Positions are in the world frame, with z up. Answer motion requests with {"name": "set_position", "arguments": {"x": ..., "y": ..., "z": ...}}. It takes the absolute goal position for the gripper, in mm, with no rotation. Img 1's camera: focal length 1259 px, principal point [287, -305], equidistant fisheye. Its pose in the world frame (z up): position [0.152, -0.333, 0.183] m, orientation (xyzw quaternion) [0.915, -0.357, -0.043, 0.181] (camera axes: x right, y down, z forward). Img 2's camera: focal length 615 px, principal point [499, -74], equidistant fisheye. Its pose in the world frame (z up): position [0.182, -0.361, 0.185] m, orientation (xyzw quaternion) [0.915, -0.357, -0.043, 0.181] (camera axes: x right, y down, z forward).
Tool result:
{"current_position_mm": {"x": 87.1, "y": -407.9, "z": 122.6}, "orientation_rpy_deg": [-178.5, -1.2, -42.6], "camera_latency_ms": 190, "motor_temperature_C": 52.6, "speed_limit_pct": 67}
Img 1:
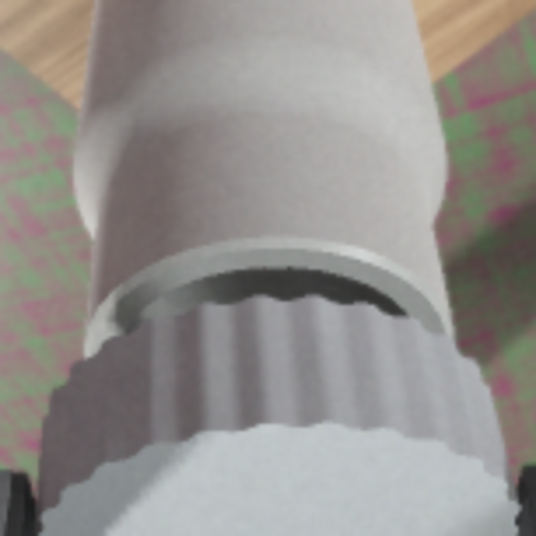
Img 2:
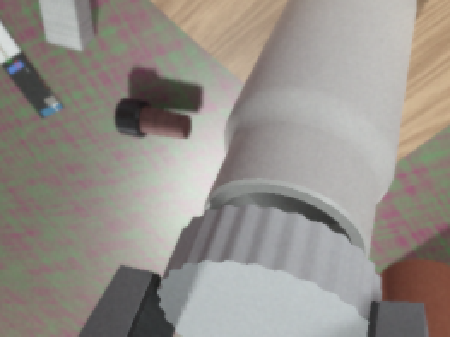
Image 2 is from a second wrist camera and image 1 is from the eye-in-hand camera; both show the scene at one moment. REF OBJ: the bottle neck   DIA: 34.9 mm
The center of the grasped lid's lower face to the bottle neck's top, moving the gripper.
{"name": "set_position", "arguments": {"x": 89.3, "y": -406.1, "z": 115.5}}
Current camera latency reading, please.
190 ms
